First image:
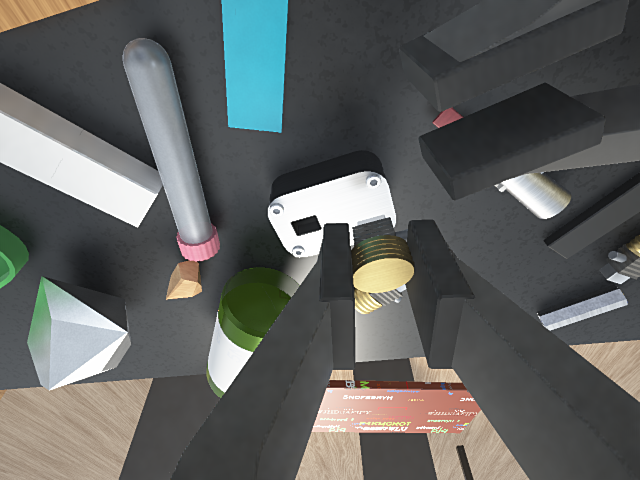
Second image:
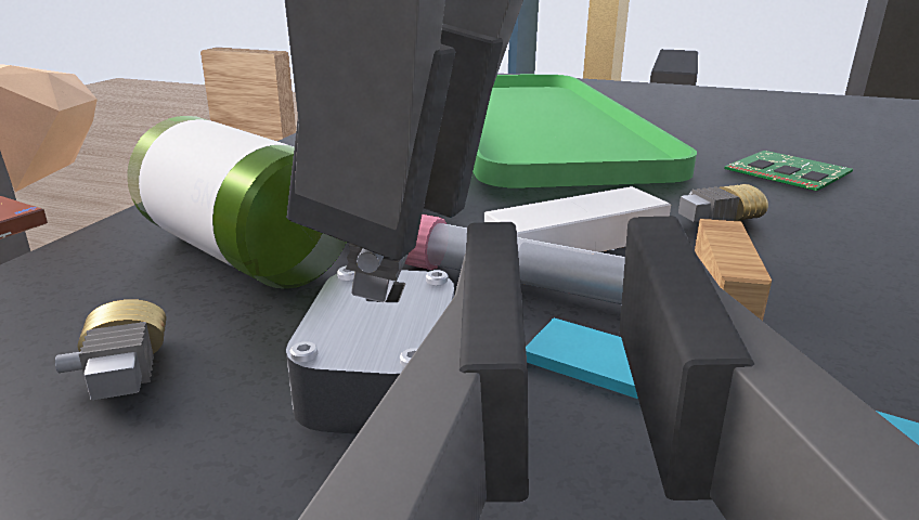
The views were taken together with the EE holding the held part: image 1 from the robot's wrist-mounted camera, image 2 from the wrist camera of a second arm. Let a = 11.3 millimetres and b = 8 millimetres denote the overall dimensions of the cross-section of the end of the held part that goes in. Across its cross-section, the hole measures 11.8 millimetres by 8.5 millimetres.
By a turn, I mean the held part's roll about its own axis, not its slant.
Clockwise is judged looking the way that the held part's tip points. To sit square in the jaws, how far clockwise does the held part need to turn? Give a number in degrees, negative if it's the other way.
15
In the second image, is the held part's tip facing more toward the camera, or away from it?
away
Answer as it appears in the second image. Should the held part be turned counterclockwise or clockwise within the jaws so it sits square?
clockwise
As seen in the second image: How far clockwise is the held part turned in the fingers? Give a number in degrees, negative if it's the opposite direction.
-15
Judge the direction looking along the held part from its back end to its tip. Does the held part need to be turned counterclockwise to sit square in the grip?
no
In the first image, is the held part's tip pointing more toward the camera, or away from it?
away
